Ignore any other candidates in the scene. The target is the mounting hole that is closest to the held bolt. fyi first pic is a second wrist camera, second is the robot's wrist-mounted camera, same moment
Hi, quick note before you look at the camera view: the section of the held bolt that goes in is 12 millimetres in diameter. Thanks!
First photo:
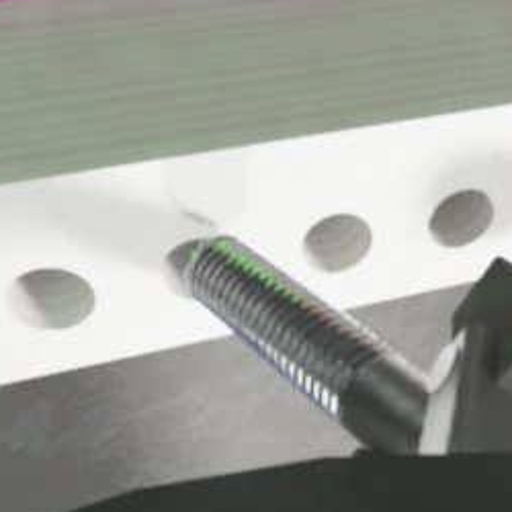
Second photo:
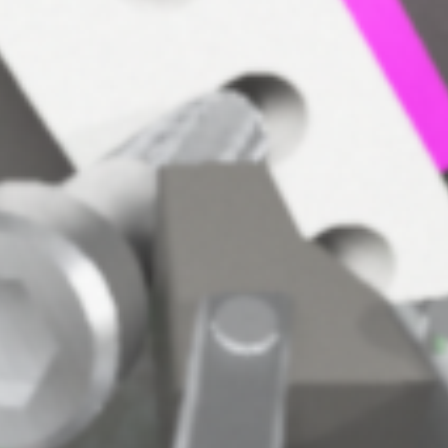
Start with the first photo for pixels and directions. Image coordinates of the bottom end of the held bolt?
[220, 269]
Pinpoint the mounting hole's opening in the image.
[201, 270]
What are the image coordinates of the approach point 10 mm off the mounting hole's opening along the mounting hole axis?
[215, 313]
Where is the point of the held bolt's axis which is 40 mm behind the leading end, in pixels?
[377, 396]
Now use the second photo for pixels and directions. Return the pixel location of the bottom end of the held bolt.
[217, 140]
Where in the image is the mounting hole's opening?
[256, 120]
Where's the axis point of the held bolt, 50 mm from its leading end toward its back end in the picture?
[93, 247]
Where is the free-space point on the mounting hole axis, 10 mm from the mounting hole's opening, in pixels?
[267, 153]
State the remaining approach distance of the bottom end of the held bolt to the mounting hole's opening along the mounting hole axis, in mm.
5.6 mm
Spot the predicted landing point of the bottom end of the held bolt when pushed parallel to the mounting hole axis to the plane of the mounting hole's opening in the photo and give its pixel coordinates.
[212, 122]
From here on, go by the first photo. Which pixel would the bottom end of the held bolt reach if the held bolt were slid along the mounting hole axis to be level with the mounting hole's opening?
[212, 246]
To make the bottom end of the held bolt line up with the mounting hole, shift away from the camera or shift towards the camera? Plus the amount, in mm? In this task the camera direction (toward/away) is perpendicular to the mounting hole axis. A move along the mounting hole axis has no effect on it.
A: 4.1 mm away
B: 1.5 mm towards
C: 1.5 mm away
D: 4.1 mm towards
A
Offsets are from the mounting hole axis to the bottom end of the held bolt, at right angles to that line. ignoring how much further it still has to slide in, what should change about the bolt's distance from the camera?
make it farther
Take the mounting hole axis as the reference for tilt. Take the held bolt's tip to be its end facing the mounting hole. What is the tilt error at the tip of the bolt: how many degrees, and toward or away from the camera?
10° away from the camera
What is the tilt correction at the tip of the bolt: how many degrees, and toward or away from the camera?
10° toward the camera
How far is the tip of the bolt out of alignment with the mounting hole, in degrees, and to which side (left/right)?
19 degrees, left
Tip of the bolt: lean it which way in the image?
Right
